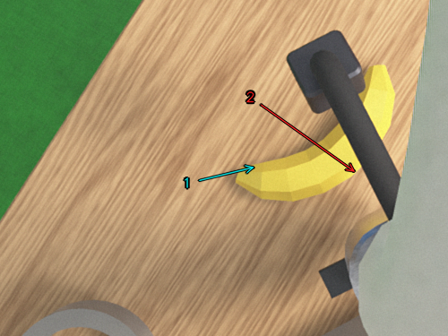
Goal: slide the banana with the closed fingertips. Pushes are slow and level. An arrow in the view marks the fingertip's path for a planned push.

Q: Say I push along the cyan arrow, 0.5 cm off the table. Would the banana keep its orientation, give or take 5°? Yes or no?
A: Yes
